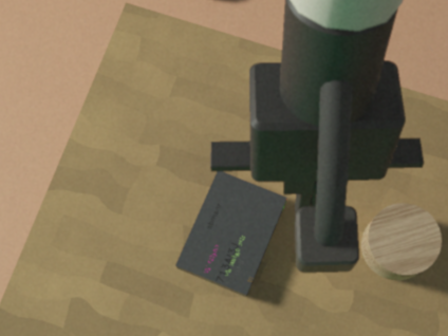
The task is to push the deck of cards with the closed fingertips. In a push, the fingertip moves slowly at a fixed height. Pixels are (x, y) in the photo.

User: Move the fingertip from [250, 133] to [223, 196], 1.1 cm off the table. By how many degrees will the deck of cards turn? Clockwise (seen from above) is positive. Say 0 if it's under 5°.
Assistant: -15
